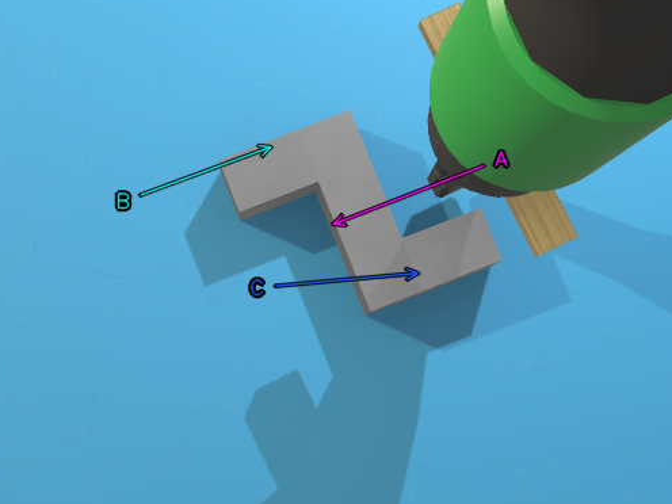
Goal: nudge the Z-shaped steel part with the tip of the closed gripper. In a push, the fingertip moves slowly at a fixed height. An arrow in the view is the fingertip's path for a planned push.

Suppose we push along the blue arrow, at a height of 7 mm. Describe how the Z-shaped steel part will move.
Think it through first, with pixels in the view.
The push goes from (275, 286) to (417, 273).
In the view, it goes mostly right.
The center of mass is at (357, 214).
The push's line passes below the center of mass.
Pushing right, below the center of mass, turns it counterclockwise.
Answer: It slides, and turns counterclockwise by about 35° (seen from above).
